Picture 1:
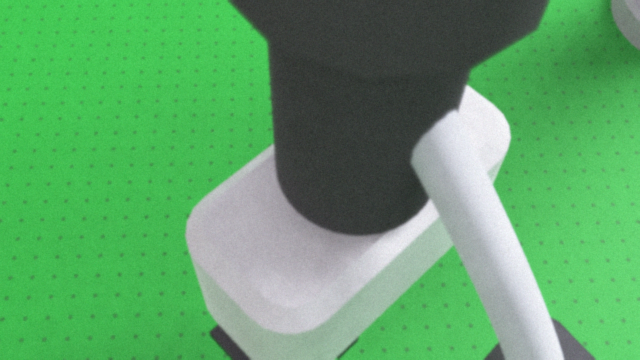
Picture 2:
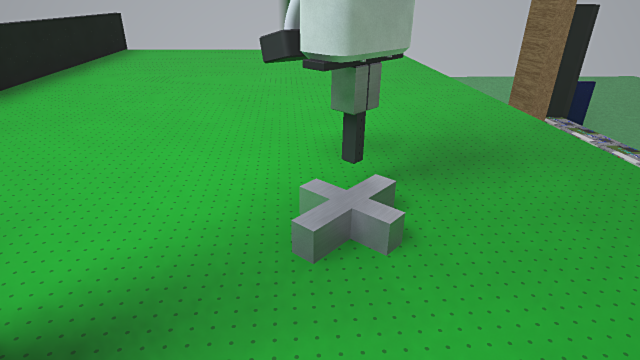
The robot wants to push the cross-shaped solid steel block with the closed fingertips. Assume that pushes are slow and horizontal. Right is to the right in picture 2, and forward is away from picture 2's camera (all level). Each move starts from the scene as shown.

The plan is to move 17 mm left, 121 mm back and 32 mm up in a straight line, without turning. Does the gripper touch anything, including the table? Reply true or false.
false

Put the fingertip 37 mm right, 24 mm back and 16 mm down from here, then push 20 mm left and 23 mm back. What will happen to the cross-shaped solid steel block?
It slides along with almost no turn.

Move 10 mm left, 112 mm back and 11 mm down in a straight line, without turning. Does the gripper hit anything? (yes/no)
yes
